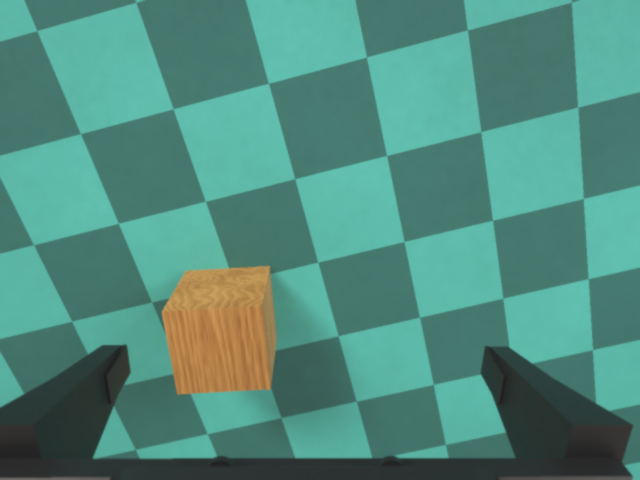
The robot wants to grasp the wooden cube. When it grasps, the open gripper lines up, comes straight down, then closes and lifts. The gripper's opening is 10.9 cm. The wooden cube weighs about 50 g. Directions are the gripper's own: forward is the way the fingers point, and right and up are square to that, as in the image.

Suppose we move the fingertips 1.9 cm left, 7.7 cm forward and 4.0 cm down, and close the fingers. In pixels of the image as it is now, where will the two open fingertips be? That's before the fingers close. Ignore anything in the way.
[156, 335] and [381, 336]

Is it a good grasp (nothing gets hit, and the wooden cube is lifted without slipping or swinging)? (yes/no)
yes

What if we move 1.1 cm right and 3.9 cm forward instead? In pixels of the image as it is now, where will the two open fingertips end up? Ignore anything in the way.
[194, 298] and [476, 300]
